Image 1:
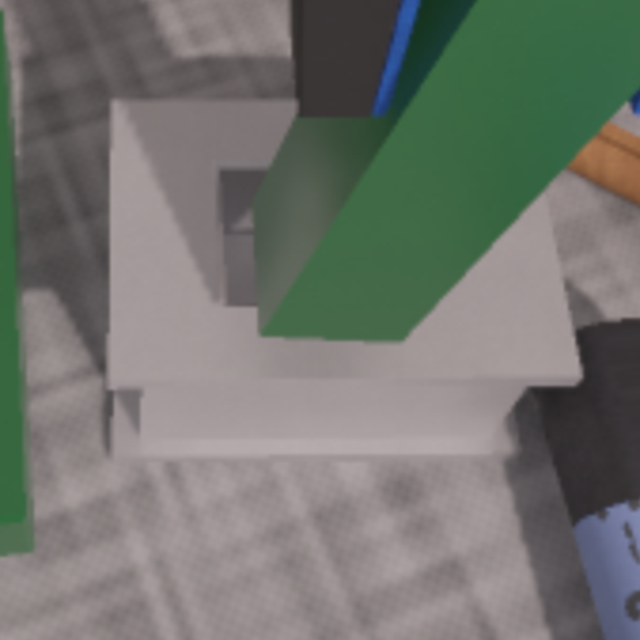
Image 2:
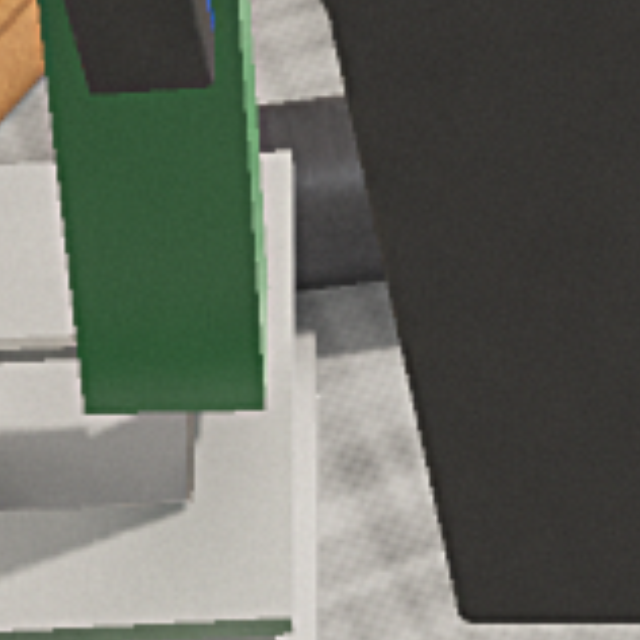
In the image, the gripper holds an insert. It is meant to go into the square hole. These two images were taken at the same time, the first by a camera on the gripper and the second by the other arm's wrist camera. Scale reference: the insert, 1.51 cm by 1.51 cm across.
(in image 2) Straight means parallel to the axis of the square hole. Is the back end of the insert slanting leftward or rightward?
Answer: It slants rightward.
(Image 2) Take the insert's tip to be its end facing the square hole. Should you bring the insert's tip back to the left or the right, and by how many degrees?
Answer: The right, 4°
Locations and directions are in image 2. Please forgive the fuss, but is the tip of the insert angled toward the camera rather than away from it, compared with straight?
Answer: Yes
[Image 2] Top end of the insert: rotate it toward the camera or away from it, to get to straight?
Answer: Toward
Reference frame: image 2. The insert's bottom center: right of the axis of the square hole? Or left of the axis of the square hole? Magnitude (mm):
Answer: right, 8.7 mm
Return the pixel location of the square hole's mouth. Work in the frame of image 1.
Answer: (298, 230)
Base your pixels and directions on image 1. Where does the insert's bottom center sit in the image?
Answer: (323, 273)
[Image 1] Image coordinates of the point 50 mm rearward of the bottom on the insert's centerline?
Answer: (507, 7)
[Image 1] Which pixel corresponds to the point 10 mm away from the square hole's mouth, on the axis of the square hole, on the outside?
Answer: (308, 187)
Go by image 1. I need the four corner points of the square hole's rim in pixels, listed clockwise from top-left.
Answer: (220, 165), (365, 164), (381, 299), (226, 300)
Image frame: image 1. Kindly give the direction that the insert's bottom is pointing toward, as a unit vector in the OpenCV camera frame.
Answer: [-0.16, 0.51, 0.84]
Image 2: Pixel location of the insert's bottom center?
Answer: (178, 354)
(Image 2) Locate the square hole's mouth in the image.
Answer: (85, 419)
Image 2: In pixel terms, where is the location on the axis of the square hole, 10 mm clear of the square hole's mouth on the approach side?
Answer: (70, 349)
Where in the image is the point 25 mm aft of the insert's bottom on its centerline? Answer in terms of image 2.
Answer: (158, 133)
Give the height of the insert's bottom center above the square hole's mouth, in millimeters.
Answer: 6.9 mm
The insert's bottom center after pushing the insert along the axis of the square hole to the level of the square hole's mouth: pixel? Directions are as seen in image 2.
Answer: (186, 403)
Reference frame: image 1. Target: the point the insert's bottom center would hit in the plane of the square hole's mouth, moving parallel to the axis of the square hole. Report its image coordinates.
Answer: (315, 300)
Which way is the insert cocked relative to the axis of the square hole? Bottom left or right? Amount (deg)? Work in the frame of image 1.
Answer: left, 9°
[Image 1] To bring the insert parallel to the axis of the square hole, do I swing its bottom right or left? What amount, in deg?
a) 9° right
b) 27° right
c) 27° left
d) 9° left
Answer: a
